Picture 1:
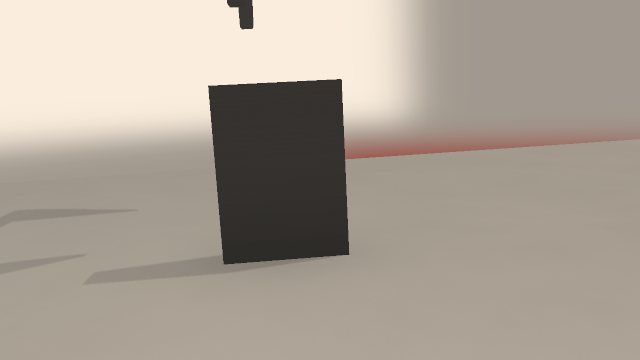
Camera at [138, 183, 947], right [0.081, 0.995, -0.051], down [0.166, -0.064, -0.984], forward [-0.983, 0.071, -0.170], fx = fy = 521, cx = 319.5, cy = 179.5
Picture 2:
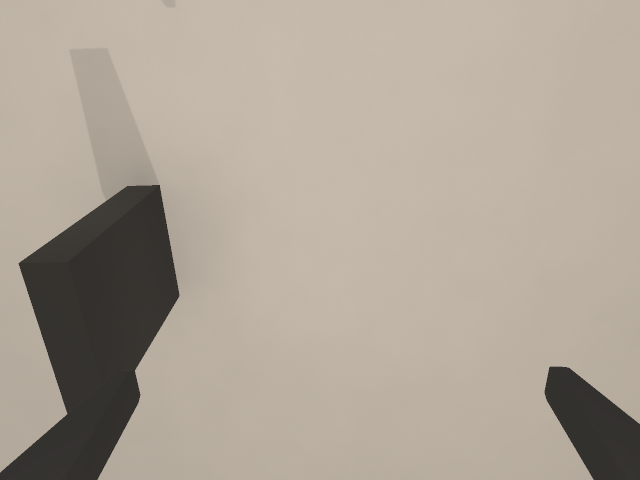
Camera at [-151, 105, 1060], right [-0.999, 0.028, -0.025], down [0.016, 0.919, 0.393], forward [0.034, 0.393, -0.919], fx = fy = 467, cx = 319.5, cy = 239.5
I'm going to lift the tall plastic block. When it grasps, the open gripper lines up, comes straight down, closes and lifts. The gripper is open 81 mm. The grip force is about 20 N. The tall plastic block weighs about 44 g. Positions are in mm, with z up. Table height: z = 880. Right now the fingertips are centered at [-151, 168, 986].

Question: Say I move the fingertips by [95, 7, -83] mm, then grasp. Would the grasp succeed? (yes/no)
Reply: yes
